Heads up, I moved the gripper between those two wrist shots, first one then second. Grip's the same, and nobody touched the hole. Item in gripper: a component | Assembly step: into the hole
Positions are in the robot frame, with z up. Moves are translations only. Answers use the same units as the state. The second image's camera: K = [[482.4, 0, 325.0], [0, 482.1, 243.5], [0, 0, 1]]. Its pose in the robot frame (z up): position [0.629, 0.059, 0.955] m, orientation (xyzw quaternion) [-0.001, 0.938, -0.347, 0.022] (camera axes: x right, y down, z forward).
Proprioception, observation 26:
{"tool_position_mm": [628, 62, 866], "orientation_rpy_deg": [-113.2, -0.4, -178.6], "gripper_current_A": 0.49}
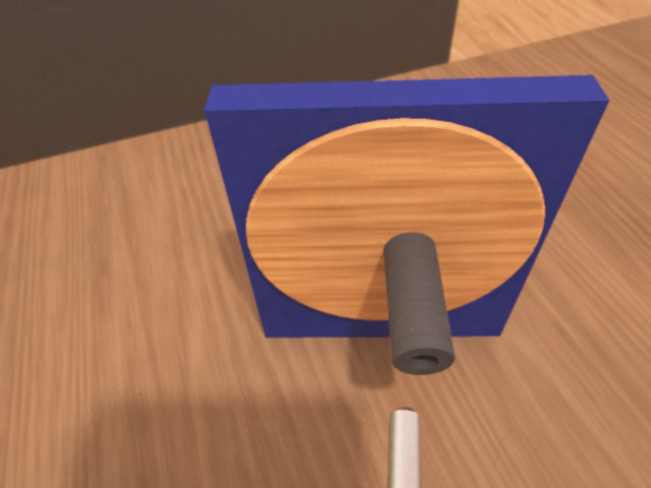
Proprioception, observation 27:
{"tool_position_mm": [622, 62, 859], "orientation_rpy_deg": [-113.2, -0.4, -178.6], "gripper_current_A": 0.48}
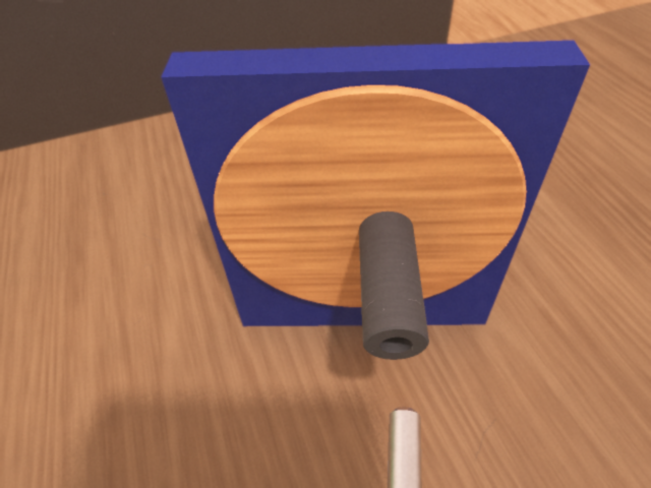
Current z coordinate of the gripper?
859
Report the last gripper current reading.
0.48 A
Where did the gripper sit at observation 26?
[628, 62, 866]
